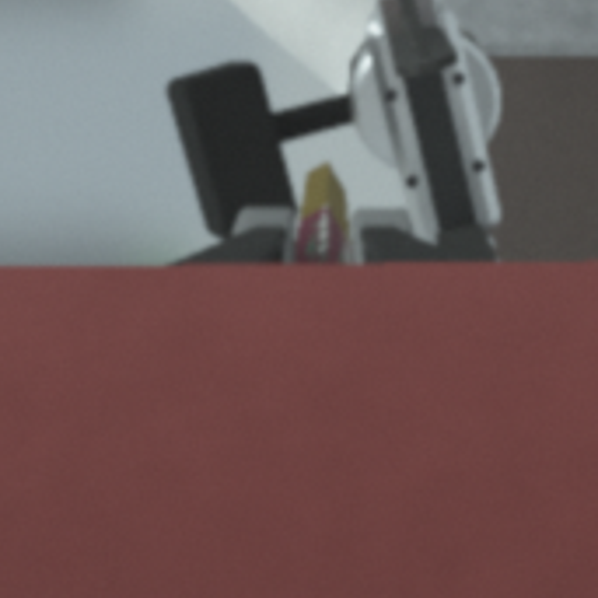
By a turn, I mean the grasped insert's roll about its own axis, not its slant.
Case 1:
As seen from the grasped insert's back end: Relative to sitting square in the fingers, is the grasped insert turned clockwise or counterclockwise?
counterclockwise
